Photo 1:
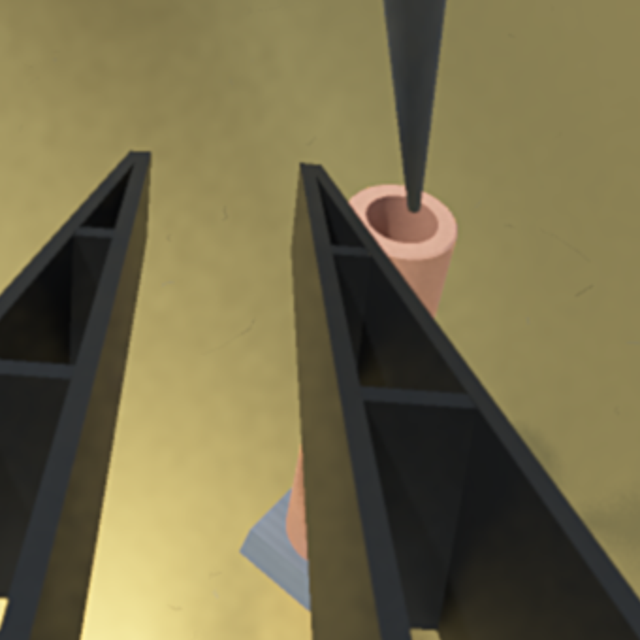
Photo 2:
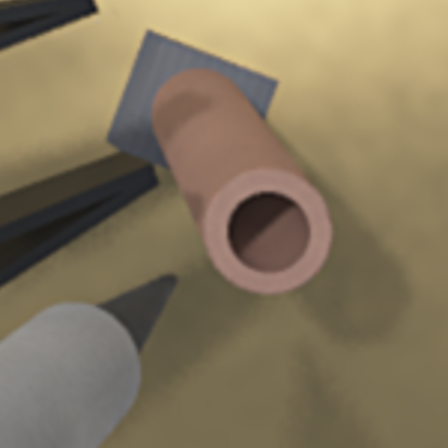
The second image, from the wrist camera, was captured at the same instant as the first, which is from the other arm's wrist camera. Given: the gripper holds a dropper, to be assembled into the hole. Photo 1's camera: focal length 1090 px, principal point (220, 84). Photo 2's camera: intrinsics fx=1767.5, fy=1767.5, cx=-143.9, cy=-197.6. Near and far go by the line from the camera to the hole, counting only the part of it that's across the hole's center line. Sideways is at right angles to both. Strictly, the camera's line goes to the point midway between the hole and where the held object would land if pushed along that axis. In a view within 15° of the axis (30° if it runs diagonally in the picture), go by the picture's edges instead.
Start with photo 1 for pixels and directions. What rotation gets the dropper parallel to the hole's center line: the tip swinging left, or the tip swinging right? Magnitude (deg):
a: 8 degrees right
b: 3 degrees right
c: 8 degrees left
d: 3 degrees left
c

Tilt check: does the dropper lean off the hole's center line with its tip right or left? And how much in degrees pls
8 degrees right

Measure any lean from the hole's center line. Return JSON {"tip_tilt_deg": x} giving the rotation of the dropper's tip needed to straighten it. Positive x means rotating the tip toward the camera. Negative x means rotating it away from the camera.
{"tip_tilt_deg": 15}

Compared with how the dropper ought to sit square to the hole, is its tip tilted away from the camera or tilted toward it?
Away from the camera

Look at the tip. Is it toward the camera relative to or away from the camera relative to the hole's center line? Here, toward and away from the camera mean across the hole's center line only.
Toward

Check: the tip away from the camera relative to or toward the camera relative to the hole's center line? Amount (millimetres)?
15.1 mm toward

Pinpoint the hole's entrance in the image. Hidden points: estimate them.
(401, 218)

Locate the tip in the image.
(414, 207)

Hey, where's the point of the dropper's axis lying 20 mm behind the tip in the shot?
(414, 108)

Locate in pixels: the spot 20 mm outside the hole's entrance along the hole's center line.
(426, 114)

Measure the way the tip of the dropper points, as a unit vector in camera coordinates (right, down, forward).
[0.12, 0.70, 0.71]

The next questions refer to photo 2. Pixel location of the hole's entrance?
(268, 232)

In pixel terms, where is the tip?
(170, 279)

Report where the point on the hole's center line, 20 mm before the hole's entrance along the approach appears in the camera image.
(293, 274)

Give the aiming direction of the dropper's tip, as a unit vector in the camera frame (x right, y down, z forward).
[0.34, 0.09, 0.94]

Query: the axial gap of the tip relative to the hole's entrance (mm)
14.5

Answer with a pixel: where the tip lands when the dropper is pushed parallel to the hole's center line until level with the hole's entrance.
(159, 249)

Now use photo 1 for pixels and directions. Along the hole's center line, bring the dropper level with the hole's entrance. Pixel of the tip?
(395, 284)
